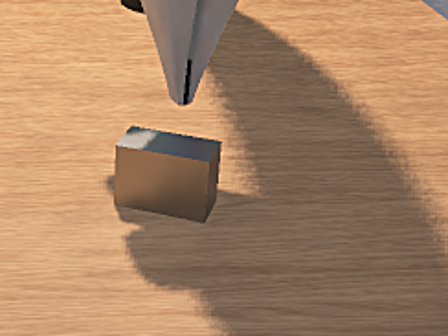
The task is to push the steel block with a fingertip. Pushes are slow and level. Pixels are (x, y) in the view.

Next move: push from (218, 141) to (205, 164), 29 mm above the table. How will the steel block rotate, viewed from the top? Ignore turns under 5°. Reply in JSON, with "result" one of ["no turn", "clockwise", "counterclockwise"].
{"result": "clockwise"}
